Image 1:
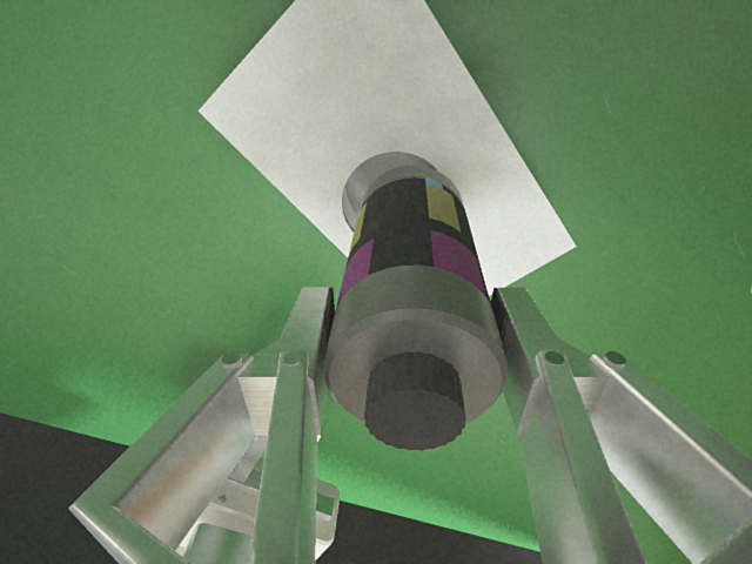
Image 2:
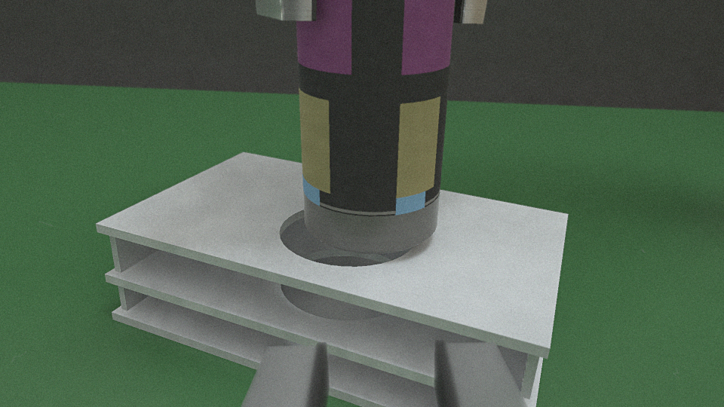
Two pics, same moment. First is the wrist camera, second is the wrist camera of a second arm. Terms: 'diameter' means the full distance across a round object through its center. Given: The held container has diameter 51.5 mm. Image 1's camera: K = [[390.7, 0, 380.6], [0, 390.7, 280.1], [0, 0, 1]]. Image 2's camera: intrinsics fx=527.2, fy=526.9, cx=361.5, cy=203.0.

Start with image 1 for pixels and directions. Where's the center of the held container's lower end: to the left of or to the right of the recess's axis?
right

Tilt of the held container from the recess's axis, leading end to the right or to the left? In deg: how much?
right, 2°

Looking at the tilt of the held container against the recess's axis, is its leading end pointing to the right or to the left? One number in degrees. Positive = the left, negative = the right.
-2

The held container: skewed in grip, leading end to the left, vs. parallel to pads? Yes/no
no

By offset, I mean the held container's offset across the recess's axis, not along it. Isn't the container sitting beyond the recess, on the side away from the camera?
Yes

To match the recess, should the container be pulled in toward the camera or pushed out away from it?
Pulled in
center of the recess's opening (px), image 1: (395, 205)
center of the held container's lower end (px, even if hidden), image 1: (411, 214)
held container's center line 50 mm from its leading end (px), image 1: (412, 271)
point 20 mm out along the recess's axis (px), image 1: (395, 223)
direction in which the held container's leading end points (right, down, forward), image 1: [0.06, -0.58, 0.81]
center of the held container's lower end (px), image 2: (370, 223)
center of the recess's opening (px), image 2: (348, 231)
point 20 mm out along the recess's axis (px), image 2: (350, 184)
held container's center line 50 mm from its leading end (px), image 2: (373, 96)
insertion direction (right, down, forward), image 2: [-0.04, 0.91, 0.41]
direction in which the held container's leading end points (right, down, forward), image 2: [-0.01, 0.90, 0.43]
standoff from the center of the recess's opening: 4 mm
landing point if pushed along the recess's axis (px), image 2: (370, 231)
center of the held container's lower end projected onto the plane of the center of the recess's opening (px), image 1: (410, 211)

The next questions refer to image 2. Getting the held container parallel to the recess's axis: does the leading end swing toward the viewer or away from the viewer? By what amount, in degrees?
toward, 1°

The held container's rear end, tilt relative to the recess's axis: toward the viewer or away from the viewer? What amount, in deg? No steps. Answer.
toward, 1°
